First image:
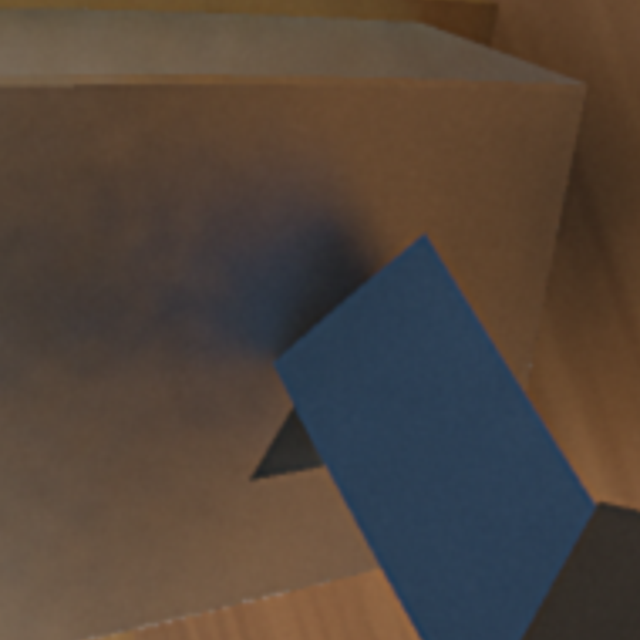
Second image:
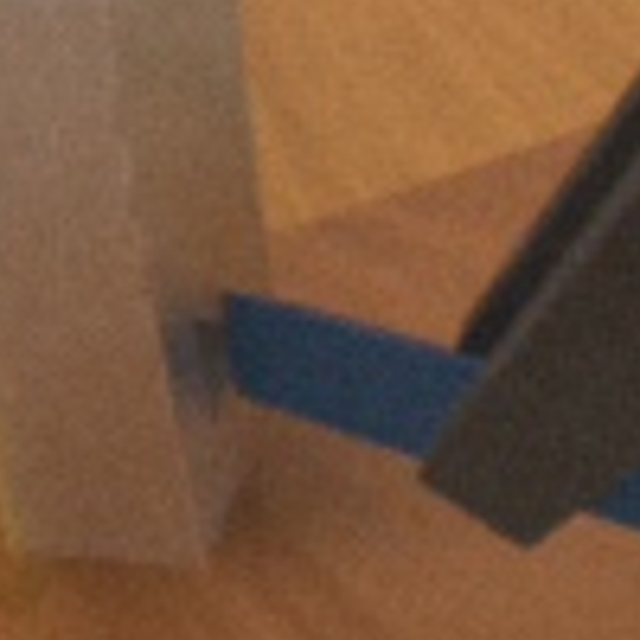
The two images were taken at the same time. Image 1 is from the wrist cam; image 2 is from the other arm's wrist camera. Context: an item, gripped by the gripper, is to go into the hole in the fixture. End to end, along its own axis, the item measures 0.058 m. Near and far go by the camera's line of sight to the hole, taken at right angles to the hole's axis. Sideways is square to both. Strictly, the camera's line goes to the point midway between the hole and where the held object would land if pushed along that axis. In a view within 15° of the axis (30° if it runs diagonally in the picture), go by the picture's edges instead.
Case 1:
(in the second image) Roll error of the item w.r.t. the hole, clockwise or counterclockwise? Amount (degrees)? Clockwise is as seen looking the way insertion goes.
1 deg clockwise

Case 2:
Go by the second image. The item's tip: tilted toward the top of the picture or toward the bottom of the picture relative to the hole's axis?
up

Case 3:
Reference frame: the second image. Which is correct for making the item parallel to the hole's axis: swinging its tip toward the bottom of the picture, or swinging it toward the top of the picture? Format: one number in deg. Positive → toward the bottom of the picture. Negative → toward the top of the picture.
13

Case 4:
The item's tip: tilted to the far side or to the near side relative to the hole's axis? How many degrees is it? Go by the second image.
23 deg to the far side

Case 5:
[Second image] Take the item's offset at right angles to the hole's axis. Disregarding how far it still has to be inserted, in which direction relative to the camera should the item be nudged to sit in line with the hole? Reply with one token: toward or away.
toward

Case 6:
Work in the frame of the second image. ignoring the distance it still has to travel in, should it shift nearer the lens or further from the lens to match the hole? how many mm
nearer the lens, 8 mm
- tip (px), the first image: [378, 315]
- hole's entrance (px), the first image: [341, 412]
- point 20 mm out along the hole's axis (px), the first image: [507, 539]
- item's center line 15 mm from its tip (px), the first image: [475, 482]
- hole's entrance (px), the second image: [215, 359]
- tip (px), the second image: [251, 329]
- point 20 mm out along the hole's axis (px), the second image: [381, 364]
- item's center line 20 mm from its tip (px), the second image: [380, 370]
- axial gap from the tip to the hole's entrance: 2 mm
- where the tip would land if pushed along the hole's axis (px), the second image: [235, 328]
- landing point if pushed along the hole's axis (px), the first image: [362, 305]

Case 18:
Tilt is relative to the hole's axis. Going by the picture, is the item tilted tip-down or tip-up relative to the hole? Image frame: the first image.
tip-up
